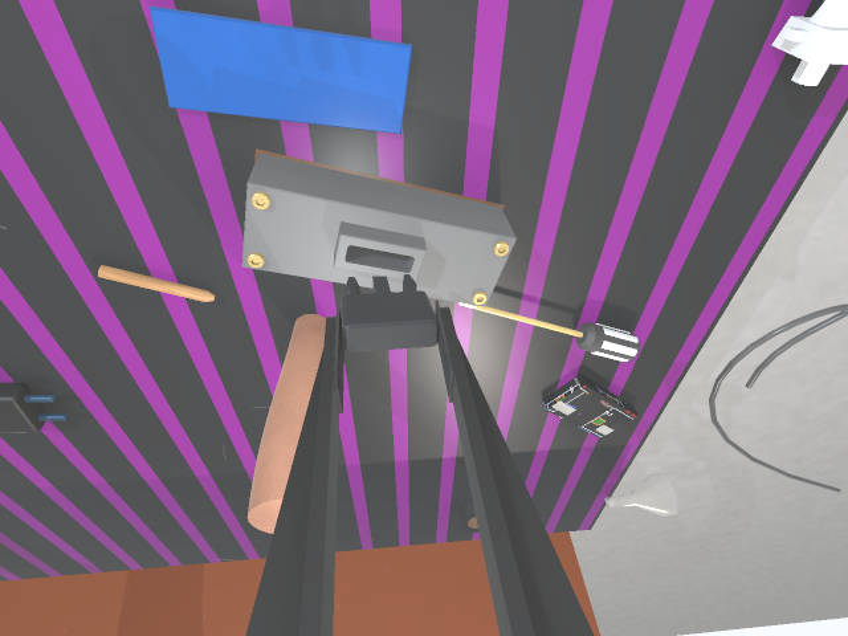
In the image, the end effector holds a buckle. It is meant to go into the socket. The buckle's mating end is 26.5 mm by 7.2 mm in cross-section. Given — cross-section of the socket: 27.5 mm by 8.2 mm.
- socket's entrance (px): [380, 259]
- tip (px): [379, 284]
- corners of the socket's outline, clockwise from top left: [348, 244], [415, 257], [410, 273], [344, 261]
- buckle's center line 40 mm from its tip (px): [391, 336]
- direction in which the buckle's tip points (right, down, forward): [-0.18, -0.47, 0.87]
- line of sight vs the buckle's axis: 25 deg
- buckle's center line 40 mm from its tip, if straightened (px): [384, 356]
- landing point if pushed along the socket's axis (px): [378, 265]
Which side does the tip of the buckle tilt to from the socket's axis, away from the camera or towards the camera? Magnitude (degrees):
away, 11 deg
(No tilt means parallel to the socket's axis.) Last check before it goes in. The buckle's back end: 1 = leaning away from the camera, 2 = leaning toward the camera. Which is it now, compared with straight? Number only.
2
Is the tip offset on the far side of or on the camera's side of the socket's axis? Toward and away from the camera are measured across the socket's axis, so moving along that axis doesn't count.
far side
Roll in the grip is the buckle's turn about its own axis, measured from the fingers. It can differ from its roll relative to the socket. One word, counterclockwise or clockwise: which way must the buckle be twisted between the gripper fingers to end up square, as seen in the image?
counterclockwise
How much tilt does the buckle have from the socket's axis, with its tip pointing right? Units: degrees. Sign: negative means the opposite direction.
-4
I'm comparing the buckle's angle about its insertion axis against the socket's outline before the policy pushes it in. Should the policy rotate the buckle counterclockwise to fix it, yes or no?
No.
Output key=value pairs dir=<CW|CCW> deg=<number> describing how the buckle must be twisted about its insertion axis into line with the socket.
dir=CW deg=13
